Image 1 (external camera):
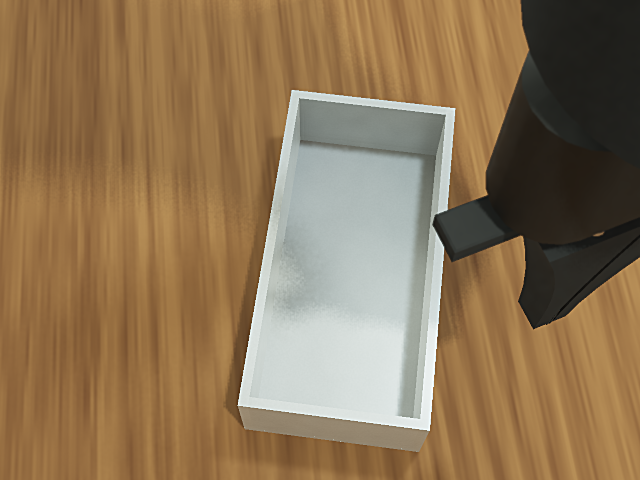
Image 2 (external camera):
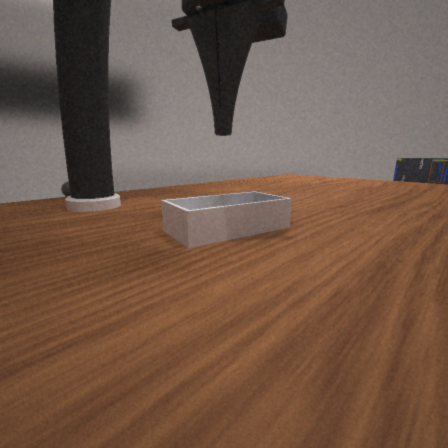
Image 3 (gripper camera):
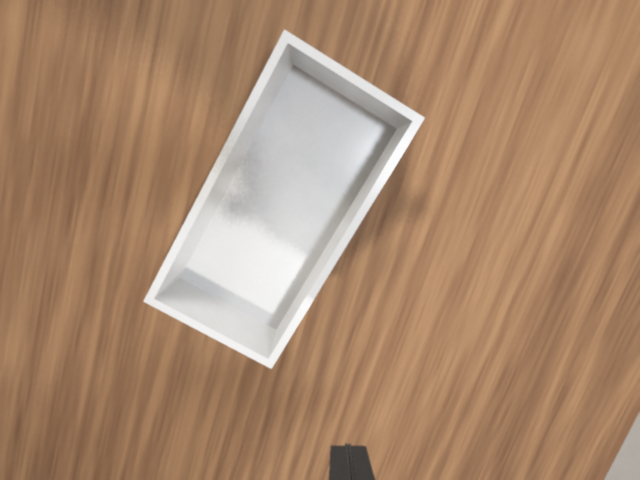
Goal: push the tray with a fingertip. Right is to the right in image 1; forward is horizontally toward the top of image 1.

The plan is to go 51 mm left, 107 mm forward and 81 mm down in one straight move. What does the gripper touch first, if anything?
Nothing
